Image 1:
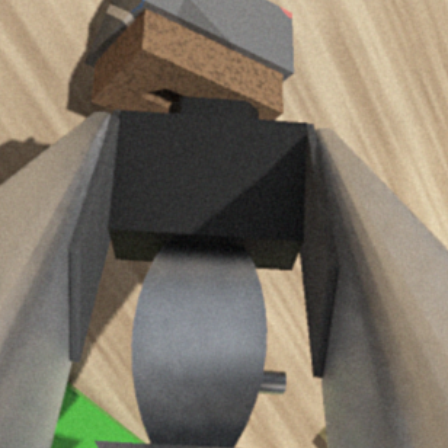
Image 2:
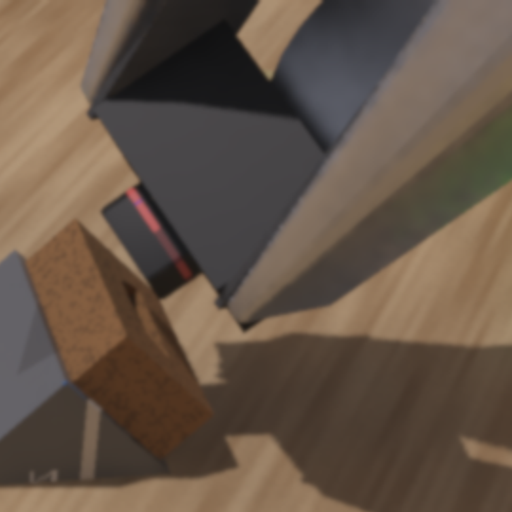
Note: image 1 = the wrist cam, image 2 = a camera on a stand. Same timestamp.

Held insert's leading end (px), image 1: (214, 102)
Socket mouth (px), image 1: (188, 107)
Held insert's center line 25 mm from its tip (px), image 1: (204, 253)
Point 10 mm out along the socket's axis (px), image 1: (185, 156)
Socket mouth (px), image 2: (142, 313)
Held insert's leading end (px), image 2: (126, 251)
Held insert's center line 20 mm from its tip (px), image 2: (267, 155)
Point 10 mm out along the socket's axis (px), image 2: (205, 260)
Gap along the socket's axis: 4.2 mm
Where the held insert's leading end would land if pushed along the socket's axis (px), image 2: (99, 274)
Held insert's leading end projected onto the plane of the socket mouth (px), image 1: (215, 81)
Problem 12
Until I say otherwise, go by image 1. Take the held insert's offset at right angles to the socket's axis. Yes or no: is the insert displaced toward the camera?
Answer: Yes
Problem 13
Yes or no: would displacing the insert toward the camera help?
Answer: No
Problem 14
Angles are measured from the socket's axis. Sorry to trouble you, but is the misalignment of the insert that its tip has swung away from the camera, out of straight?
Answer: No
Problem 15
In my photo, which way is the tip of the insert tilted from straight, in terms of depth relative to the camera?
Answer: Toward the camera
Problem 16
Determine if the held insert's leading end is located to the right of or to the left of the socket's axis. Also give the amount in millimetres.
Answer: 4.3 mm right
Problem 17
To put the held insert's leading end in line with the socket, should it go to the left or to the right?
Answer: Left
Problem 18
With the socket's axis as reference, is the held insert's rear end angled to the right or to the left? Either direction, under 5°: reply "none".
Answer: none
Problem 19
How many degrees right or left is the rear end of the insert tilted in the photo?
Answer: 1.8° left.
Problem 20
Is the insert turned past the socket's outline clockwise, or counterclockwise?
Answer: counterclockwise
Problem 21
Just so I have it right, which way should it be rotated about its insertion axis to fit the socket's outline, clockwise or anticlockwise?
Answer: Clockwise
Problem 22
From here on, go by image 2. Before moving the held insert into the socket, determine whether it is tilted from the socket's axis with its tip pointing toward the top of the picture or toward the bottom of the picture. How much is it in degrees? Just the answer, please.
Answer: 6.4° up
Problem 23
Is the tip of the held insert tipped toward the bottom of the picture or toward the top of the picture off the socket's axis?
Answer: Up
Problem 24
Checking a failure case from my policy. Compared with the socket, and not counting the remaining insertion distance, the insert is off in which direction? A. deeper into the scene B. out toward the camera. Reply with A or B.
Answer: B
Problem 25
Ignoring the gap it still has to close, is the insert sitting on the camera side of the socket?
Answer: Yes
